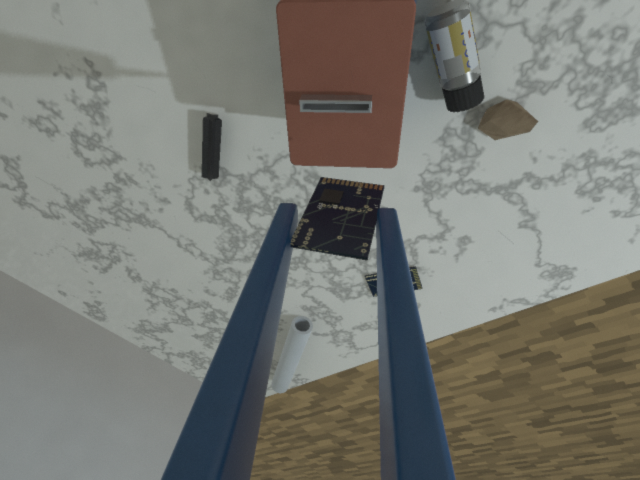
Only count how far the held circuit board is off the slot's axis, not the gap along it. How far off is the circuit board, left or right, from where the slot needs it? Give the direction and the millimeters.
11 mm right

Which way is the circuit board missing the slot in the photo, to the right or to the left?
It's missing it to the right.

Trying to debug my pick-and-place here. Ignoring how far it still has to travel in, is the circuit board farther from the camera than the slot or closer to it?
Farther

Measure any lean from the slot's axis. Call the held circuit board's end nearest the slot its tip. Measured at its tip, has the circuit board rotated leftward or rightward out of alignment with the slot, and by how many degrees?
Rightward, 8°
